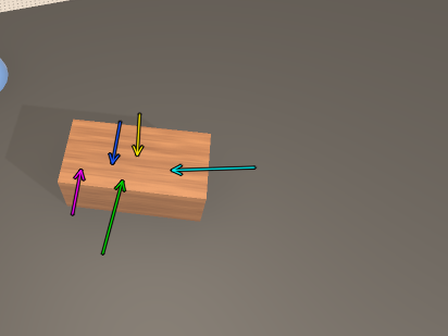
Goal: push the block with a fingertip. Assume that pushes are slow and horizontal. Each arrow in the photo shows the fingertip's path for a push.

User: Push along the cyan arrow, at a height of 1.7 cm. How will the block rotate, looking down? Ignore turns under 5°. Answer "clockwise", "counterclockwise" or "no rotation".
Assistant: no rotation
